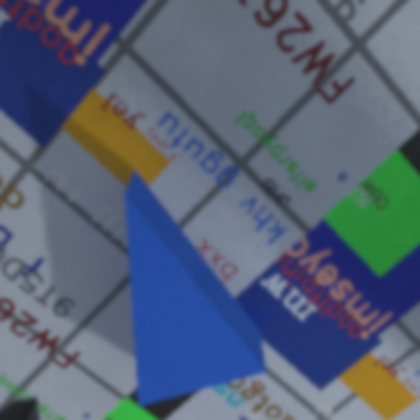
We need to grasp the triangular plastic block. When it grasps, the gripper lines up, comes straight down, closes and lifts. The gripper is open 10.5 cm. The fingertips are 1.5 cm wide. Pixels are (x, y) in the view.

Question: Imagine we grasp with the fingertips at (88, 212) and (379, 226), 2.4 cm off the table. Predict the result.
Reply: It's held firmly, and lifts cleanly.
